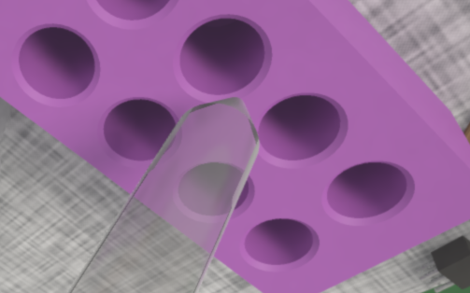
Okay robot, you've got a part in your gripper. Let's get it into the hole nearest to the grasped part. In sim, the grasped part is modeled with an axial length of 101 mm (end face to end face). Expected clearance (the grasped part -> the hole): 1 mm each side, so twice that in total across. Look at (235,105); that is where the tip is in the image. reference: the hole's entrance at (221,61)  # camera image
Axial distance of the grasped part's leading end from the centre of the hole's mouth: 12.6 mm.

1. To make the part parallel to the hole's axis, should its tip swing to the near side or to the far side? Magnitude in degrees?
near side, 5°
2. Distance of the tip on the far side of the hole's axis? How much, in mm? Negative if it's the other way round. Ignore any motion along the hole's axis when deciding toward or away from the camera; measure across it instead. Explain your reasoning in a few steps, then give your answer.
Tip at (235,105), hole at (221,61)
Gap along the axis ≈ 12.6 mm
Pushed straight in, it lands at (233,81)
Its miss has a component of 21.1 px to the far side
Scale that way ≈ 3.43 px/mm
Offset = 21.1 / 3.43 = 6.2 mm
=> 6.2
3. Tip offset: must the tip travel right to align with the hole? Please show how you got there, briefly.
Tip at (235,105), hole at (221,61)
Gap along the axis ≈ 12.6 mm
Pushed straight in, it lands at (233,81)
Its miss has a component of 10.3 px right
Scale that way ≈ 3.94 px/mm
Offset = 10.3 / 3.94 = 2.6 mm
=> no
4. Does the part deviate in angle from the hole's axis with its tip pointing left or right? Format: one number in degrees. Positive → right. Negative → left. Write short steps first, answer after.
Tip at (235,105)
50 mm back along its center line: (170,224)
If it were straight, that would be at (245,243)
The difference has a component of 73.1 px left
At about 5.29 px/mm, that's 73.1 / 5.29 = 13.8 mm
Its tail end leans asin(13.8 / 50) = 16° that way, so its tip points right
=> 16
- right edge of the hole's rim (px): (265,55)
